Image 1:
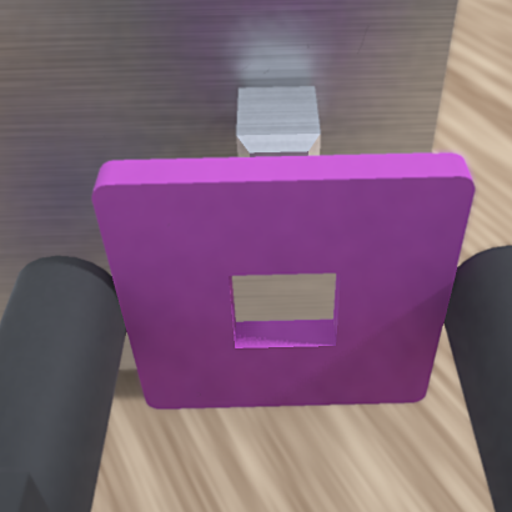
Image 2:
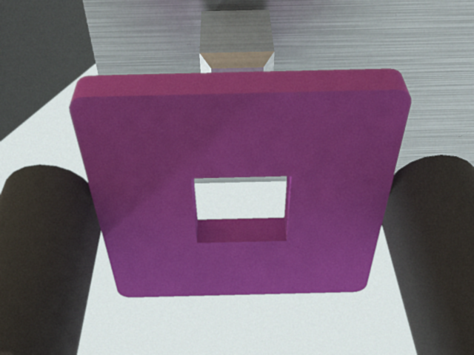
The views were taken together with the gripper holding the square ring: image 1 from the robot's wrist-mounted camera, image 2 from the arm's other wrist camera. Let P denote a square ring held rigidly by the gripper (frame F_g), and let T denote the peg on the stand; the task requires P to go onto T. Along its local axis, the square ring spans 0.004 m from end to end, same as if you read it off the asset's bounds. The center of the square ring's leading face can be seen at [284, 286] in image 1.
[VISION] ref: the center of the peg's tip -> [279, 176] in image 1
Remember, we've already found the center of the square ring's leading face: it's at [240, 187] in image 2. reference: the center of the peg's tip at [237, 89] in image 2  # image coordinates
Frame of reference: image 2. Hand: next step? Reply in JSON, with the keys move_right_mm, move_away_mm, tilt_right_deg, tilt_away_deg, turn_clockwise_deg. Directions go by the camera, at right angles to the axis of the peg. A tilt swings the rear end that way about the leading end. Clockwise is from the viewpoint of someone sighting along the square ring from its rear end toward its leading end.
{"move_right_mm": 0.1, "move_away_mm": -0.1, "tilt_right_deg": 0, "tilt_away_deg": 0, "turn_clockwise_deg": 0}
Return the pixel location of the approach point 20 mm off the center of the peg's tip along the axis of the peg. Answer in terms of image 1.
[282, 271]
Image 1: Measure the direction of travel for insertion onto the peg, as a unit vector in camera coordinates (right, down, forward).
[-0.02, -0.69, 0.72]
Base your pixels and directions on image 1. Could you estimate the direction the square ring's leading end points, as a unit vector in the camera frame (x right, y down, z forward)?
[-0.02, -0.69, 0.72]
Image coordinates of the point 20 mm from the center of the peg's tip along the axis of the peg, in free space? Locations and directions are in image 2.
[240, 173]
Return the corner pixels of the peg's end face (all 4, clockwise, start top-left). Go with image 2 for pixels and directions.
[211, 68], [263, 67], [262, 109], [213, 110]
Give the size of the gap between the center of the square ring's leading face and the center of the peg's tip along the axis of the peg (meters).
0.023 m
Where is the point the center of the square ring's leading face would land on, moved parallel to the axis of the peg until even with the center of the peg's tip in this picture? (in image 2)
[236, 90]
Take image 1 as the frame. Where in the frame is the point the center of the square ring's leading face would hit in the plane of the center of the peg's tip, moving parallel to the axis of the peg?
[280, 175]
